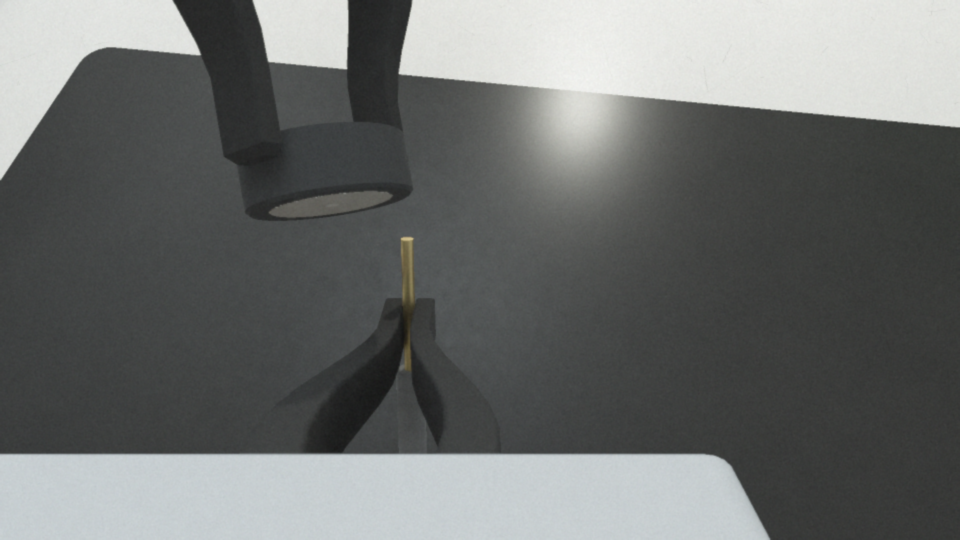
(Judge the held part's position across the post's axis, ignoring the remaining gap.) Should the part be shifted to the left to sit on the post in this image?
No

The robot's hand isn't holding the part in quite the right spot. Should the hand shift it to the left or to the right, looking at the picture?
It should shift it to the right.

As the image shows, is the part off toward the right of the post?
No

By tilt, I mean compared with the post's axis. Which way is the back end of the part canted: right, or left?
It's canted left.

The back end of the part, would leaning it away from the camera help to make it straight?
No

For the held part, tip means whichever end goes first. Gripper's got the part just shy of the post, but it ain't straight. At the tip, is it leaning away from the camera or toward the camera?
Toward

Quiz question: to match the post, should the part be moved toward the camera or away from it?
Away from it

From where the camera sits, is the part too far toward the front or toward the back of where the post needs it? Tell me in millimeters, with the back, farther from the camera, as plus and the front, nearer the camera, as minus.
-11.5 mm

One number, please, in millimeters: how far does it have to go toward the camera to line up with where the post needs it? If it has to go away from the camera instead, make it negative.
-11.5 mm
